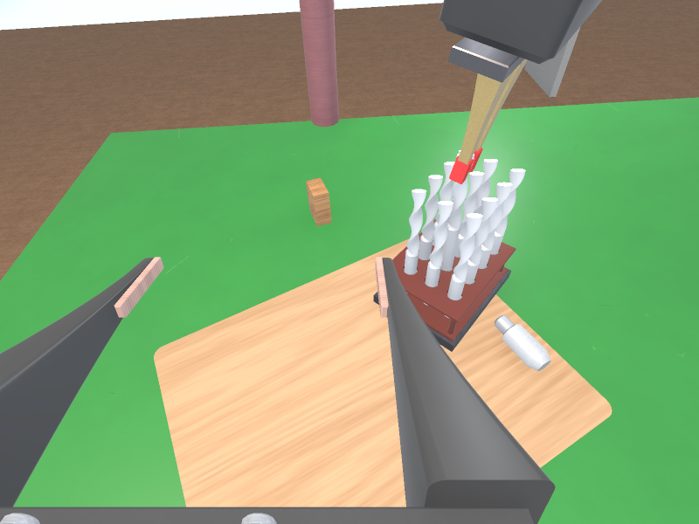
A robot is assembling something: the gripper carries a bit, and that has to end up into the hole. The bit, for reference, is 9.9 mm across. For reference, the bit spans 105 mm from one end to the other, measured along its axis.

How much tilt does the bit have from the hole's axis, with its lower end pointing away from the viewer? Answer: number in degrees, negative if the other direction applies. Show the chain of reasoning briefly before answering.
If it were straight, the bit would be seen about 43° from end-on
It's seen about 39° from end-on
Its top leans 43 - 39 = 4° toward the viewer, so its lower end points away from the viewer
Final answer: 4
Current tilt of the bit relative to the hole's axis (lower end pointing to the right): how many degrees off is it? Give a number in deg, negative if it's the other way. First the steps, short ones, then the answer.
Lower end at (445, 266)
50 mm back along its center line: (453, 221)
If it were straight, that would be at (455, 218)
The difference has a component of 1.5 px to the left
At about 1.49 px/mm, that's 1.5 / 1.49 = 1.0 mm
Its top leans asin(1.0 / 50) = 1° that way, so its lower end points to the right
Final answer: 1
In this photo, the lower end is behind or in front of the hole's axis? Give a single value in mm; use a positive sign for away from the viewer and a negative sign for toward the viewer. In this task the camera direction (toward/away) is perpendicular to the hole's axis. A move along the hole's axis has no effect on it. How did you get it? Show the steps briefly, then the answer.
Lower end at (445, 266), hole at (445, 266)
Gap along the axis ≈ 7.4 mm
Pushed straight in, it lands at (444, 272)
Its miss has a component of 6.5 px toward the viewer
Scale that way ≈ 0.91 px/mm
Offset = 6.5 / 0.91 = 7.1 mm
Final answer: -7.1
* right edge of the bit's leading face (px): (450, 267)
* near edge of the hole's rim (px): (444, 271)
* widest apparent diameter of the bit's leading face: 10 px
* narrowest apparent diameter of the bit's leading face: 8 px
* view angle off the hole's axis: 43°
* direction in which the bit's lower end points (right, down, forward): [0.08, 0.63, 0.77]
